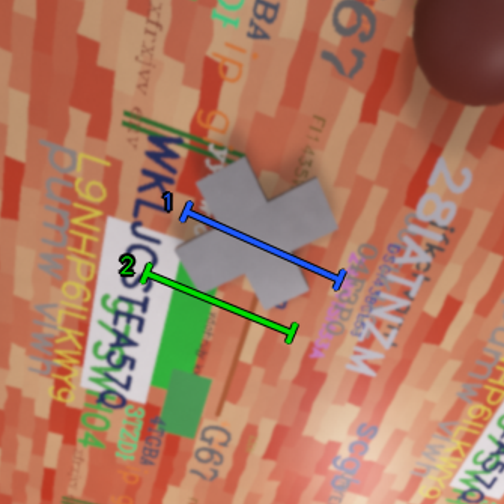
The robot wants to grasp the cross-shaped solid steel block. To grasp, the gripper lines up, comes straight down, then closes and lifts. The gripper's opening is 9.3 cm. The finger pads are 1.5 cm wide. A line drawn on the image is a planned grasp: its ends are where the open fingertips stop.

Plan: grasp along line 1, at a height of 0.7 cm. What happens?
It's held firmly, and lifts cleanly.
